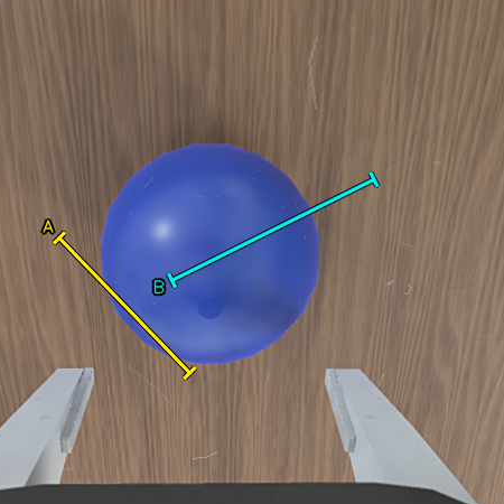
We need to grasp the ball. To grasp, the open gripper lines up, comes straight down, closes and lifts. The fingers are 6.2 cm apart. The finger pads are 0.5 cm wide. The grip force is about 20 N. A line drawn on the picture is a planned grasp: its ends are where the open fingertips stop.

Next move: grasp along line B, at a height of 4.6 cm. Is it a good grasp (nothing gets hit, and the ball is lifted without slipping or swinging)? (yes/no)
no
